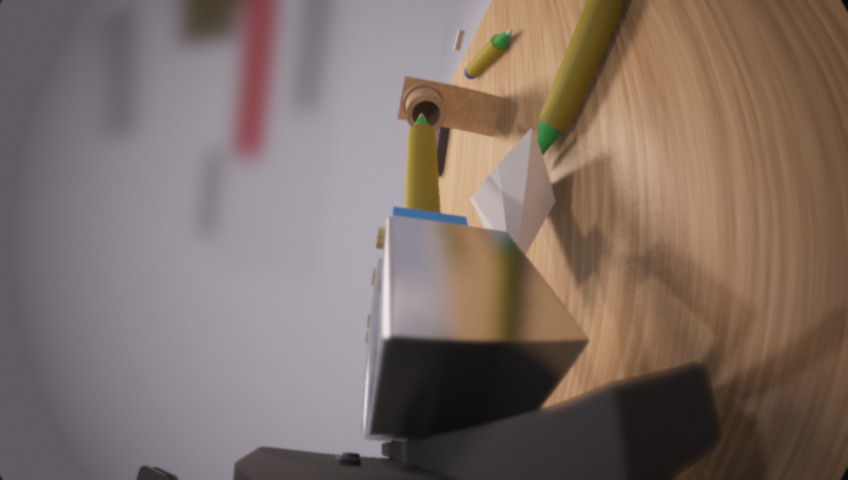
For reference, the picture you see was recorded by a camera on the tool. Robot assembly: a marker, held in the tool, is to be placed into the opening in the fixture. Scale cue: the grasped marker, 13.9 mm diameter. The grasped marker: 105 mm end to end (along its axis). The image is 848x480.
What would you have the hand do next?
Tilt the marker's back end 2.5 degrees right and 12.2 degrees toward the top of the picture, pivoting on its leading end. Move the marker 3.0 mm right and 1.6 mm toward the bottom of the picture. Then push it straight in.
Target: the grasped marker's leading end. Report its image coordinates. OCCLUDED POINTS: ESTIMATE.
x=421, y=114
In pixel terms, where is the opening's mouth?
x=426, y=114
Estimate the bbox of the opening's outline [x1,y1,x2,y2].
[411, 100, 440, 127]
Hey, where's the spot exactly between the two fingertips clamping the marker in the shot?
x=421, y=240
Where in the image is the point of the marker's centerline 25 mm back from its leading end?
x=421, y=136
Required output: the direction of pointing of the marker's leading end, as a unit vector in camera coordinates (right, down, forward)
[0.00, -0.77, 0.64]
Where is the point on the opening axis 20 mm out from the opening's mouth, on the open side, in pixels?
x=428, y=123
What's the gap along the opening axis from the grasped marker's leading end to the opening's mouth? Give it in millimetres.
Can't tell exactly when looking along the axis: about 0 to 9 mm. A side view would settle it.
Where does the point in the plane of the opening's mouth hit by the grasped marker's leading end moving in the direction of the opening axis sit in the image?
x=421, y=111
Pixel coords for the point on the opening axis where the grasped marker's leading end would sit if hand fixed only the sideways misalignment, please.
x=426, y=117
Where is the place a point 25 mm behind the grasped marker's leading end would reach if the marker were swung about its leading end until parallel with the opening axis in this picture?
x=423, y=126
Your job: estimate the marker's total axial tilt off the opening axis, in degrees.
12.5
